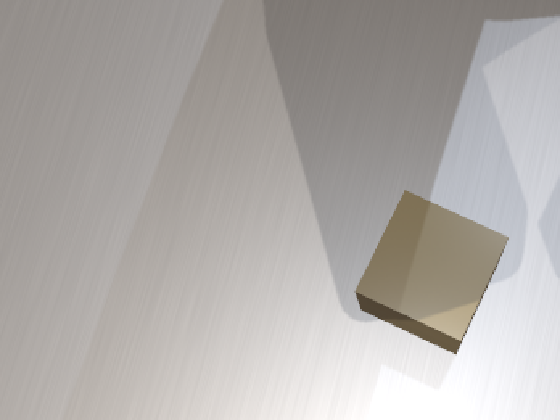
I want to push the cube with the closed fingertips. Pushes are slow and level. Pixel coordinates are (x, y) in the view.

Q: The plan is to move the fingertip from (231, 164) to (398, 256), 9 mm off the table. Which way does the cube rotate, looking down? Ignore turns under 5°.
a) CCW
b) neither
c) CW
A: b
